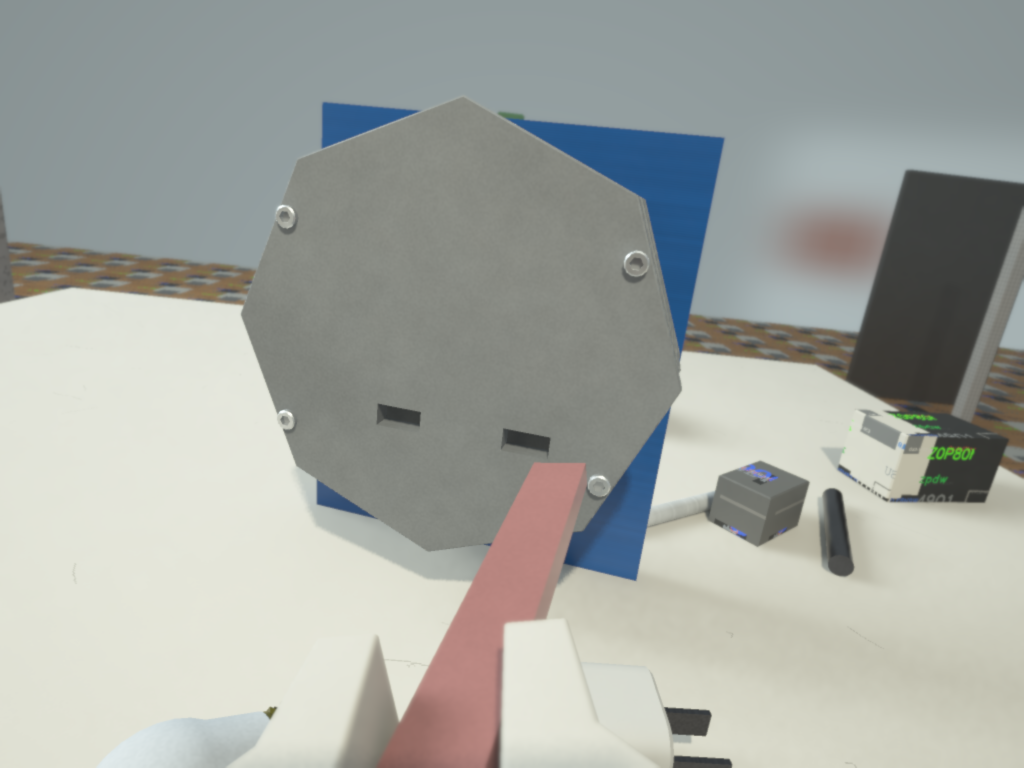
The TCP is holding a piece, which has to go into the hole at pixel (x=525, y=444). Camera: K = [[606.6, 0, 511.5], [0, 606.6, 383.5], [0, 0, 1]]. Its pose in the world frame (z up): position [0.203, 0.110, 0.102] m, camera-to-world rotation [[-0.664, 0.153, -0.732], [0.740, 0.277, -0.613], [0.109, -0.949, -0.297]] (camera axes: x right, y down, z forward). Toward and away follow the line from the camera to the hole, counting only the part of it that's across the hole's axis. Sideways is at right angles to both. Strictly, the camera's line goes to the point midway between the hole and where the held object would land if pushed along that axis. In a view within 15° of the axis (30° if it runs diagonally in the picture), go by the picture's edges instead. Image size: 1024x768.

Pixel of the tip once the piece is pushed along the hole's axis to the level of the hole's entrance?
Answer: (577, 432)
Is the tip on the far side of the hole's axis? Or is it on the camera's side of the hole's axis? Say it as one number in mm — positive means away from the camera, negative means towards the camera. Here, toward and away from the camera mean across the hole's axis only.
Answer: -10.1
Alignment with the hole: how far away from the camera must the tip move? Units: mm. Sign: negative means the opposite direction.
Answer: 10.1
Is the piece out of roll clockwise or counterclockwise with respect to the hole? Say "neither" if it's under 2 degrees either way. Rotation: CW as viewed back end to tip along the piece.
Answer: Counterclockwise
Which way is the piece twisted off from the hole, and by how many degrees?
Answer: Counterclockwise, 12°
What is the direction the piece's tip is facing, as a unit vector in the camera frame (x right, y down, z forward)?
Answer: [0.25, -0.30, 0.92]
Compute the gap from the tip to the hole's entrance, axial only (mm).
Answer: 26.1
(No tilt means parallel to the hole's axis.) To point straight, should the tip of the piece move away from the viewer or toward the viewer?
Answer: away
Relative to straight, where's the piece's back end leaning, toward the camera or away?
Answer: It's leaning away from the camera.
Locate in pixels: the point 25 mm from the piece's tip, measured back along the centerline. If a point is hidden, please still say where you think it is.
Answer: (536, 531)
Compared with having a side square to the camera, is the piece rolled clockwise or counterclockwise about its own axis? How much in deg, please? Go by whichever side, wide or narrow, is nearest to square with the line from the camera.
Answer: 25 degrees counterclockwise
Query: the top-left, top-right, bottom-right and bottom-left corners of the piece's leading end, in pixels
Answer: (536, 463), (584, 464), (585, 481), (538, 480)
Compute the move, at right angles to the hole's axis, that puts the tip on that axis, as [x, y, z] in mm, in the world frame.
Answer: [6.2, -11.9, -6.2]
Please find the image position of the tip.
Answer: (560, 472)
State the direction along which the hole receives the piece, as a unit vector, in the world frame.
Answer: [-0.89, -0.46, 0.00]
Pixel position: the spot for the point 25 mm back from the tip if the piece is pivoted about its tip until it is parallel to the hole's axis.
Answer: (537, 527)
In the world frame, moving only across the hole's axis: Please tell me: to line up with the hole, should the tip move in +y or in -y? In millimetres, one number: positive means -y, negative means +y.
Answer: 11.9
